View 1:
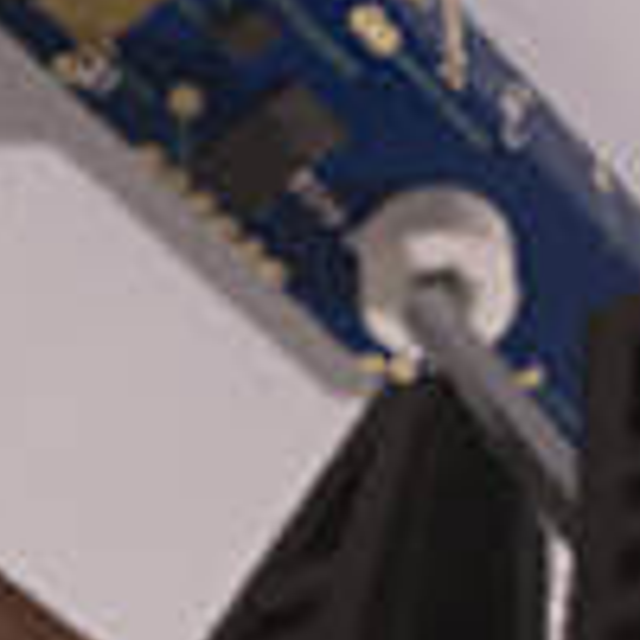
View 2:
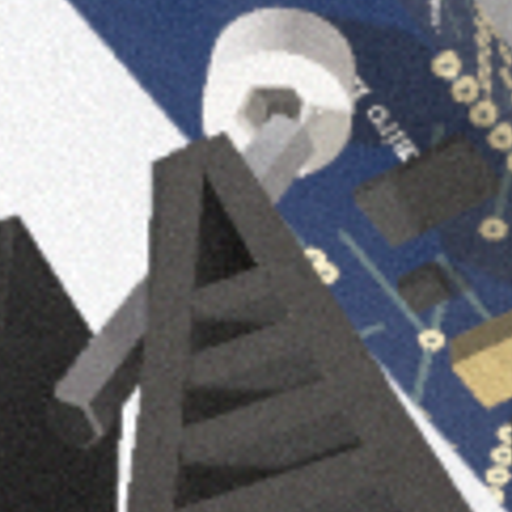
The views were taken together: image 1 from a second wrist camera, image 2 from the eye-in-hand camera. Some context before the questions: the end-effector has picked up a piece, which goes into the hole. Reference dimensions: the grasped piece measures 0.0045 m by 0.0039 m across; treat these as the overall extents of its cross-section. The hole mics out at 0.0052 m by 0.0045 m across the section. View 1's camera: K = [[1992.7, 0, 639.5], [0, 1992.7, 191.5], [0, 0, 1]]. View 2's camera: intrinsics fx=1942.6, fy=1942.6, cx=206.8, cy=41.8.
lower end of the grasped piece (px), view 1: (425, 310)
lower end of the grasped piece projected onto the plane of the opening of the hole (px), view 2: (290, 121)

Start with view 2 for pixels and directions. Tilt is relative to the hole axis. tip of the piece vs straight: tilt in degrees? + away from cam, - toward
-3.6°

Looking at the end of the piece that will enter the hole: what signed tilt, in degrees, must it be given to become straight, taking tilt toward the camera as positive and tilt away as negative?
-3.6°
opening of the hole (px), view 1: (438, 298)
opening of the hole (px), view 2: (276, 116)
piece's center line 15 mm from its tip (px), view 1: (509, 421)
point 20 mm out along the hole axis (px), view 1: (448, 472)
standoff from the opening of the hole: 2.1 mm
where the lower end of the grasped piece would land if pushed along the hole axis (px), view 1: (424, 294)

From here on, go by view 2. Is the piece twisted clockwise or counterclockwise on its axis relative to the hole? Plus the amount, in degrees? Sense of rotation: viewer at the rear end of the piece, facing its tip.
12.0° clockwise

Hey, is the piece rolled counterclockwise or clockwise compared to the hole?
clockwise
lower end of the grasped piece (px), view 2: (288, 137)
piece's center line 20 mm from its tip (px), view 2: (160, 303)

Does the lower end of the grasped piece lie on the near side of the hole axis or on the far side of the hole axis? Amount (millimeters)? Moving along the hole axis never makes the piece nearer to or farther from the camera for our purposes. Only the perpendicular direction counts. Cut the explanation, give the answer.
0.3 mm to the far side

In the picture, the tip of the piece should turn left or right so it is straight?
left

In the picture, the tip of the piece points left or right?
right

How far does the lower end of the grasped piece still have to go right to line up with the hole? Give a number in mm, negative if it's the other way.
-1.0
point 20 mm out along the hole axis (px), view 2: (252, 289)

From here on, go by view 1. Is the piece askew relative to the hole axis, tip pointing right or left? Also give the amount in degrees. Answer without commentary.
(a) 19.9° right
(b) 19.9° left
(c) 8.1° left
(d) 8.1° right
b

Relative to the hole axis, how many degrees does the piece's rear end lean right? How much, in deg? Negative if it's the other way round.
19.9
